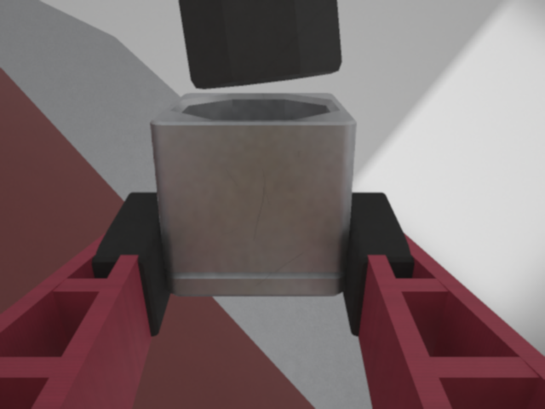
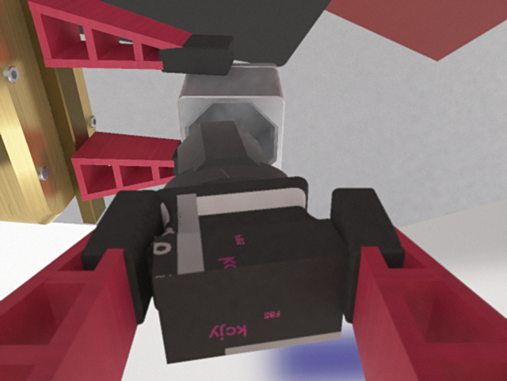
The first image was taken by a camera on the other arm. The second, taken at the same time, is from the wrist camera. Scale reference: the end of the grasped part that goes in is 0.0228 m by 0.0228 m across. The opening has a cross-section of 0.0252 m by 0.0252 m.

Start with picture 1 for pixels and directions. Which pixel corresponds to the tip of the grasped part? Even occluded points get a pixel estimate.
(267, 80)
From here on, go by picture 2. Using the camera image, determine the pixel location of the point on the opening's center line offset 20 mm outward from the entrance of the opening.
(230, 182)
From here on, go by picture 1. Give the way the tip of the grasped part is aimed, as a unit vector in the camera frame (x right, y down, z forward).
[0.12, 0.97, 0.23]
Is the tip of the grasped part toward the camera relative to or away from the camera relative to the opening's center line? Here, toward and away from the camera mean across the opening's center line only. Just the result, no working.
toward
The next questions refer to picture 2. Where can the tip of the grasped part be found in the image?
(218, 157)
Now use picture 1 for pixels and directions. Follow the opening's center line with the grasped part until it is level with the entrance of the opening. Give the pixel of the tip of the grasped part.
(267, 108)
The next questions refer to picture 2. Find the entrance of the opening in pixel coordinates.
(232, 144)
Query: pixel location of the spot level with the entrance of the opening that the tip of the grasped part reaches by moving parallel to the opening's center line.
(219, 150)
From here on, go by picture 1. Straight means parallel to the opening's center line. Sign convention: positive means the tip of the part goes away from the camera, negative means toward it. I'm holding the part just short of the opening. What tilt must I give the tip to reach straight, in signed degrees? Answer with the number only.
8
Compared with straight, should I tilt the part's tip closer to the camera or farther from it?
Farther from the camera.
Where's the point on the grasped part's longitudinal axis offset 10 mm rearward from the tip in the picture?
(259, 14)
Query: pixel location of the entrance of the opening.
(256, 104)
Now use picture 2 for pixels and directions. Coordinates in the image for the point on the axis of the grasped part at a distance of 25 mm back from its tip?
(228, 199)
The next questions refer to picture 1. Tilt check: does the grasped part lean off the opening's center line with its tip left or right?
right
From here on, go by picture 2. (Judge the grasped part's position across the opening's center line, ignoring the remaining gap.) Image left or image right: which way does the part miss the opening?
Image left
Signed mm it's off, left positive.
3.7 mm
